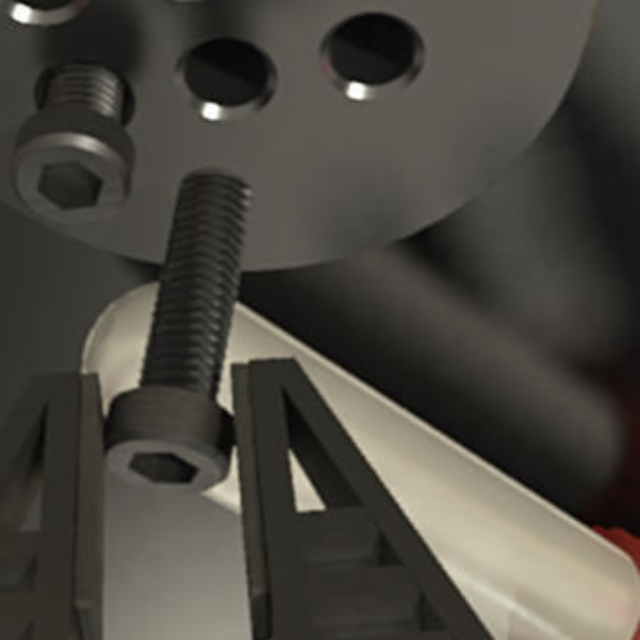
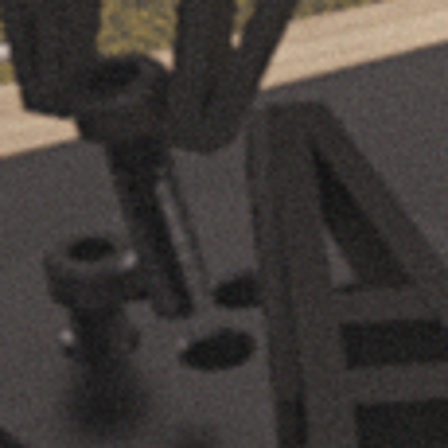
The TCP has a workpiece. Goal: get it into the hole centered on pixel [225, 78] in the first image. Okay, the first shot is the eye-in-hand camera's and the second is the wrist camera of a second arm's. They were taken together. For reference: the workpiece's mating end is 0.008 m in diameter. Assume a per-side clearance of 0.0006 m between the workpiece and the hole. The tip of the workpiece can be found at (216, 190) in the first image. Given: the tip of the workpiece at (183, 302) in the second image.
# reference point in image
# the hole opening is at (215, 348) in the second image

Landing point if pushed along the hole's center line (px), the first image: (221, 126)
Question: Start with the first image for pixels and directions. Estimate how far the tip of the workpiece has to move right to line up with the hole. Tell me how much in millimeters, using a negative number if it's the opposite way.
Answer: 0.0
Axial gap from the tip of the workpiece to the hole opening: 10.2 mm
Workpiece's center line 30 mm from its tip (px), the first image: (168, 442)
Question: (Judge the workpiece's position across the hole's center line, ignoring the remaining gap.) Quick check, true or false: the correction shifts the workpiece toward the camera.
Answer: True
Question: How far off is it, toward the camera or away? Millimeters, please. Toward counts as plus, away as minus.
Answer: -6.5 mm
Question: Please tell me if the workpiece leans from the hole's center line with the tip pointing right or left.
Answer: Right
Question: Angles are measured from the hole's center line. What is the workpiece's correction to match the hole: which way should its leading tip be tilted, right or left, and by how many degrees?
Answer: Left, 5 degrees
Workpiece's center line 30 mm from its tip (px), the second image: (120, 96)
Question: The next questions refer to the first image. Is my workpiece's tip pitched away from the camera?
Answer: No.
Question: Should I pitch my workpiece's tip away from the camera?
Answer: Yes.
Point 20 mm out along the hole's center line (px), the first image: (215, 209)
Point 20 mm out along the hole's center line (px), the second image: (204, 210)
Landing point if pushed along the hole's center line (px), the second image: (189, 373)
